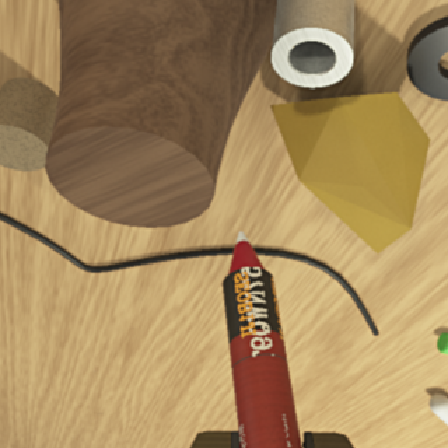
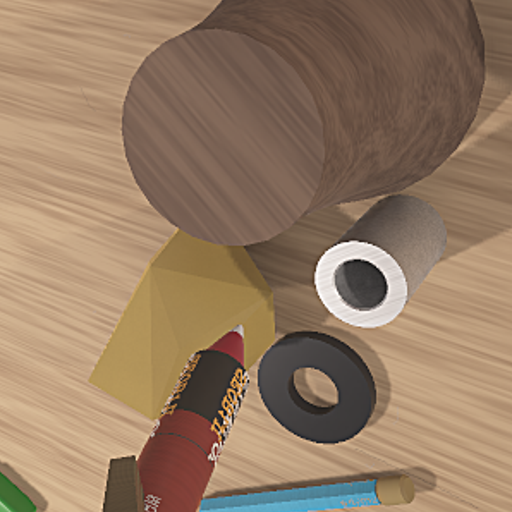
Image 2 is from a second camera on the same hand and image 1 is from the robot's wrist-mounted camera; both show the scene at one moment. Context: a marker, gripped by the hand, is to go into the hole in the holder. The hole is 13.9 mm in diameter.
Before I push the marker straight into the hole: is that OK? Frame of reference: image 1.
Not yet. Swing the marker's rear end 12° left and 7° to the far side, pivoting on its leading end. Move the marker 14.9 mm right and 4.7 mm to the near side. Then guide it straight in.
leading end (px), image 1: [241, 233]
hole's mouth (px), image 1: [311, 58]
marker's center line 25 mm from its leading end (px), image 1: [252, 314]
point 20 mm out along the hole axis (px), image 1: [308, 109]
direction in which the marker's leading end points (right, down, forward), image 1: [-0.10, -0.76, 0.65]
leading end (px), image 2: [239, 326]
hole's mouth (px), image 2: [359, 285]
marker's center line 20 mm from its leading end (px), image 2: [210, 389]
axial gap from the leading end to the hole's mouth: 59.9 mm
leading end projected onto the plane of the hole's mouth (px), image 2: [338, 230]
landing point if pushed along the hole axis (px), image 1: [261, 66]
